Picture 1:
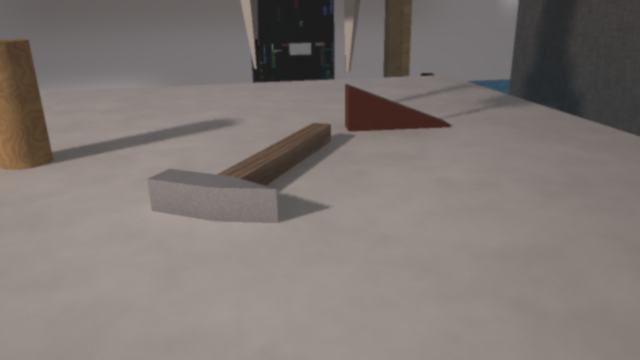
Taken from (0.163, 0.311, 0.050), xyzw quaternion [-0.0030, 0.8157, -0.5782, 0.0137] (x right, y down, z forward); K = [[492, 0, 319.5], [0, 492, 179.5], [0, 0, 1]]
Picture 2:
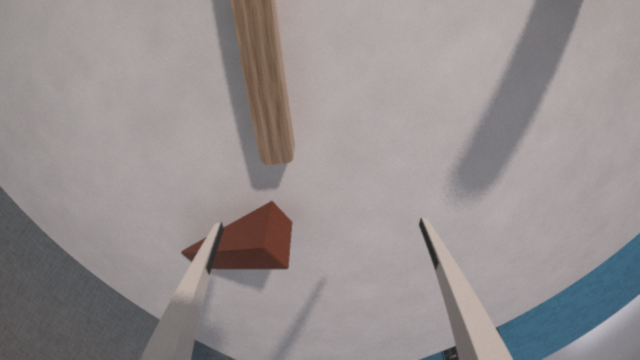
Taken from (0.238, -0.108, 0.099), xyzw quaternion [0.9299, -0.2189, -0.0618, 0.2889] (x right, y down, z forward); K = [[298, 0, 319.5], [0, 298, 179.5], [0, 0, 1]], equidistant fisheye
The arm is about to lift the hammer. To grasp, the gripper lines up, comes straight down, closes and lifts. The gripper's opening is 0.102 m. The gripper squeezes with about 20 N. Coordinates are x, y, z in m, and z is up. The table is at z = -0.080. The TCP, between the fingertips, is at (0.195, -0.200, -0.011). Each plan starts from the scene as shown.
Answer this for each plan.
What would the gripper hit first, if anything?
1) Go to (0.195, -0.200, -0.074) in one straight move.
Nothing
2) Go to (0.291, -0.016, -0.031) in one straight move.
Nothing
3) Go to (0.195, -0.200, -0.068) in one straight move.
Nothing
